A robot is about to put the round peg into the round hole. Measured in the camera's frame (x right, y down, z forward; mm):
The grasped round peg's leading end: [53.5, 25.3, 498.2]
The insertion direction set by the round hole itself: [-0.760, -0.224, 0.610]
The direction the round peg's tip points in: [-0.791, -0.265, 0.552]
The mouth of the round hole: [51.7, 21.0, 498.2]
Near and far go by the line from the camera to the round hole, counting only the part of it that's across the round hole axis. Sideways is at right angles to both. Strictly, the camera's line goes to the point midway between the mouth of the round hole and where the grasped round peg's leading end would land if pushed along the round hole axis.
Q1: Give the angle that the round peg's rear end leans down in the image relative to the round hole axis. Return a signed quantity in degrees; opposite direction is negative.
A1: 2
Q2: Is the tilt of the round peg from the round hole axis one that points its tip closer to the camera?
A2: Yes
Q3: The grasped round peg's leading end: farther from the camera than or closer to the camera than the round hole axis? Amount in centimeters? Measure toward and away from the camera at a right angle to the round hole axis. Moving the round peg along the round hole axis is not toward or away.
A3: 0.2 cm farther
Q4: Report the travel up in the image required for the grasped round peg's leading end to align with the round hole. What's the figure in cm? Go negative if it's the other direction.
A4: 0.4
